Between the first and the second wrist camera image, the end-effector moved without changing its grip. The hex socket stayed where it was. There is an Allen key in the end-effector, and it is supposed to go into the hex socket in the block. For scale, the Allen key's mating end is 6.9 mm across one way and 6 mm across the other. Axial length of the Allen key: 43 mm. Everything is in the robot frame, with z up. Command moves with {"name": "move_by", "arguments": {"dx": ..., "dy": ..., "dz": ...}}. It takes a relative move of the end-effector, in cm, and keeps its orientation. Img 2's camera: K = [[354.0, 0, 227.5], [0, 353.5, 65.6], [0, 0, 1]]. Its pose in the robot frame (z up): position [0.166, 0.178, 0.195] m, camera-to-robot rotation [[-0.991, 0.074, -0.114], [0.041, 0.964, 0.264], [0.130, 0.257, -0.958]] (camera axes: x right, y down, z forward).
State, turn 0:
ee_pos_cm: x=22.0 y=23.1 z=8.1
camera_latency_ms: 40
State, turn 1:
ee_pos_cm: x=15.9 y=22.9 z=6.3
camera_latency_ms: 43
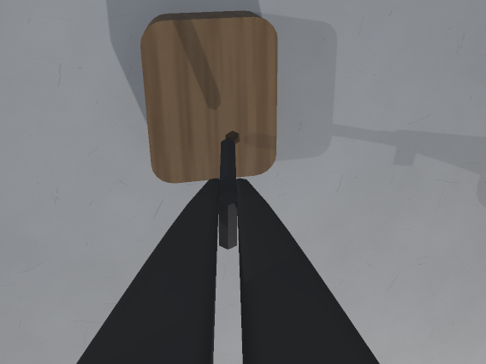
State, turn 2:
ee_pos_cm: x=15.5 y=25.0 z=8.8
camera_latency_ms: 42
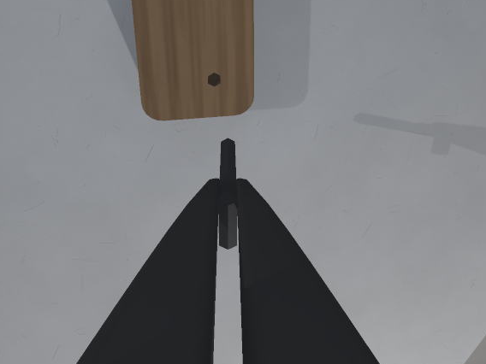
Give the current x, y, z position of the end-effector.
x=15.5 y=25.0 z=8.8

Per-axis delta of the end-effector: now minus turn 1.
x=-0.4 y=2.1 z=2.5

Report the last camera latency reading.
42 ms

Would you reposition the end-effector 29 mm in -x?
{"name": "move_by", "arguments": {"dx": -2.9, "dy": 0.0, "dz": 0.0}}
